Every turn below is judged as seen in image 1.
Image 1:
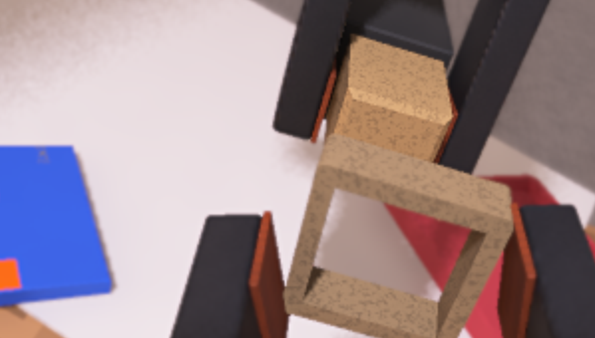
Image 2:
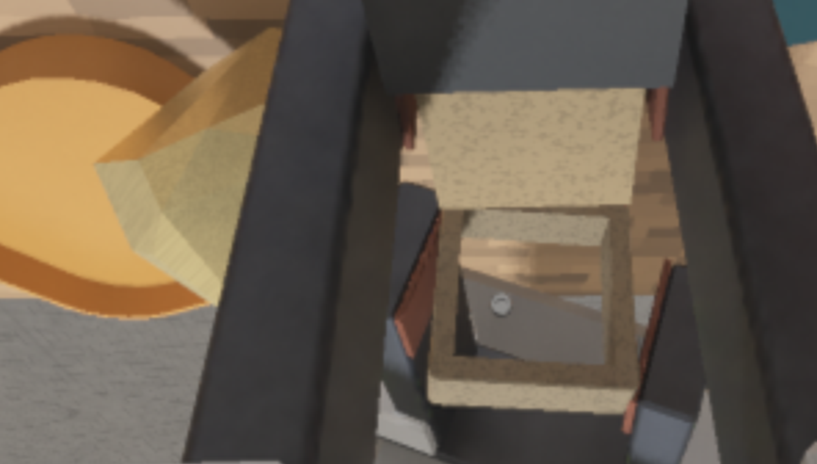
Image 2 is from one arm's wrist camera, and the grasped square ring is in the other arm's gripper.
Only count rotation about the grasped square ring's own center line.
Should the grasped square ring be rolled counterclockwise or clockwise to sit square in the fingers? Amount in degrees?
17.9 degrees counterclockwise
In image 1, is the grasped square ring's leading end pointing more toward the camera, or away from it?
away
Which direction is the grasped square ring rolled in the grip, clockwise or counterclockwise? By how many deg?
17.9 degrees clockwise
